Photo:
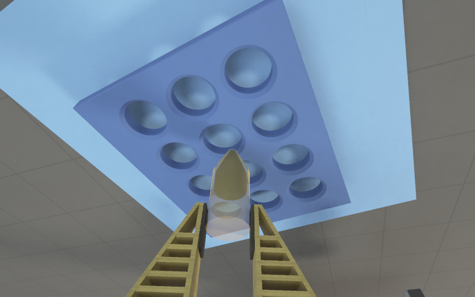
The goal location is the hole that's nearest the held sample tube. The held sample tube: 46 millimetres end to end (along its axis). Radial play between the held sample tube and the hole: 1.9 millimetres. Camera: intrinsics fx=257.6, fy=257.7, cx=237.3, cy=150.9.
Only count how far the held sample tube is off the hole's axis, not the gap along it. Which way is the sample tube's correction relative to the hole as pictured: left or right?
Left
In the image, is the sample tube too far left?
No
